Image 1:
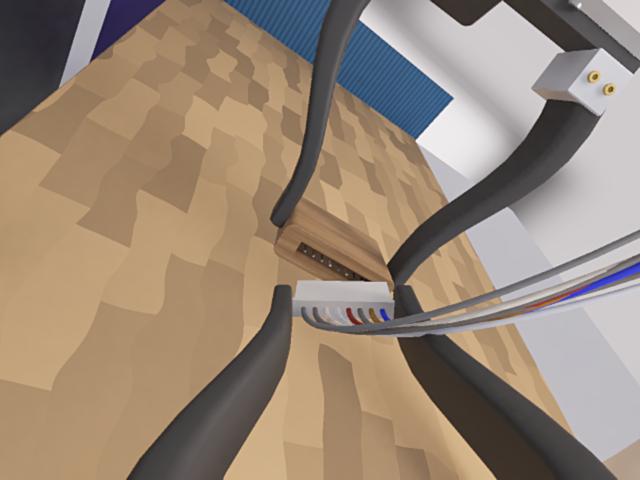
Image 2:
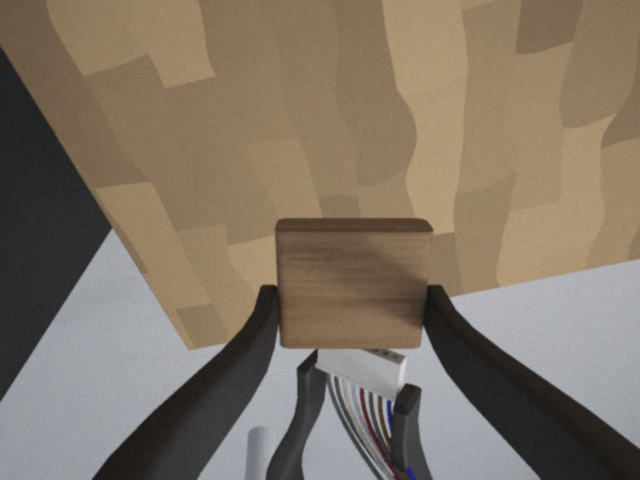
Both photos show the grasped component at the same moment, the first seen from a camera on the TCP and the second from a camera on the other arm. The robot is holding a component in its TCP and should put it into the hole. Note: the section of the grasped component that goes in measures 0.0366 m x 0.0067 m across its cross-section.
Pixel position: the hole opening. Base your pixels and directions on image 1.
(334, 269)
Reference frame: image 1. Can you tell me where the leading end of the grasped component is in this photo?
(341, 288)
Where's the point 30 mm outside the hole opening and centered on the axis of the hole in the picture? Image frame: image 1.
(338, 306)
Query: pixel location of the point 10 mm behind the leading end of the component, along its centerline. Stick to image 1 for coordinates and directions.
(342, 299)
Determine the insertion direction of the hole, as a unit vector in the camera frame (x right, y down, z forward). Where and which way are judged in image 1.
[-0.02, -0.37, 0.93]
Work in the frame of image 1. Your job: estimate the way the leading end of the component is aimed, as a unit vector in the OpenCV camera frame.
[0.03, -0.33, 0.94]
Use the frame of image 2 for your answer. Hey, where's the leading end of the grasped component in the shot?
(361, 343)
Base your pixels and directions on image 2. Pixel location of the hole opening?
(349, 336)
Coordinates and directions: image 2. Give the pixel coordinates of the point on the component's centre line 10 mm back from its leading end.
(359, 364)
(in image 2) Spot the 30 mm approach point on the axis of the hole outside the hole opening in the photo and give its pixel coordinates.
(347, 395)
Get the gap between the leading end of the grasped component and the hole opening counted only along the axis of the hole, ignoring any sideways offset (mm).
6.2
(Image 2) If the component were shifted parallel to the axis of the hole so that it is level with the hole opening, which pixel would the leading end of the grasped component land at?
(362, 331)
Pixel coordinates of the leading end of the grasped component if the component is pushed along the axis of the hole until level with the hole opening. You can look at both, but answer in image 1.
(340, 281)
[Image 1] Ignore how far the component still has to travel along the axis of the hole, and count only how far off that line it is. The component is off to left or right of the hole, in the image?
Right
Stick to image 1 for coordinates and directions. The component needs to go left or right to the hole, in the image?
Left
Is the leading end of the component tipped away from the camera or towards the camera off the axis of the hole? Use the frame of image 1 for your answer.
away
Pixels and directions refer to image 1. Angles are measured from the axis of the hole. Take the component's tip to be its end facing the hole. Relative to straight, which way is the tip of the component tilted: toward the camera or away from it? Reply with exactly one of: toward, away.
away
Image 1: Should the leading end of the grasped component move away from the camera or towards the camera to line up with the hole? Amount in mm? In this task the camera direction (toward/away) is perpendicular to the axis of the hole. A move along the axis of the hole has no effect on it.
6.1 mm towards
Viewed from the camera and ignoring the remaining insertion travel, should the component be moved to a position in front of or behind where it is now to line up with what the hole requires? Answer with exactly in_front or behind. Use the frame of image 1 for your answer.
in_front
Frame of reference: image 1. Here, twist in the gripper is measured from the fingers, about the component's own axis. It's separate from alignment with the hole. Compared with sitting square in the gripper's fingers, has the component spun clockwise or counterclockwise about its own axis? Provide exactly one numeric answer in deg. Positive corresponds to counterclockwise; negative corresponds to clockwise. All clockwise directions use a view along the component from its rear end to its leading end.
0
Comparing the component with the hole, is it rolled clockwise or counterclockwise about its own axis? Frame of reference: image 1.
counterclockwise
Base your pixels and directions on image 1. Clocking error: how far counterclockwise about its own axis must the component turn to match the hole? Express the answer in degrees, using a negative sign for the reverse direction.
-31
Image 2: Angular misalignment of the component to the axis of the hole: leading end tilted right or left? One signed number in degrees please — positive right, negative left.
+3
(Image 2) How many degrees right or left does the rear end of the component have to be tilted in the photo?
3° right.
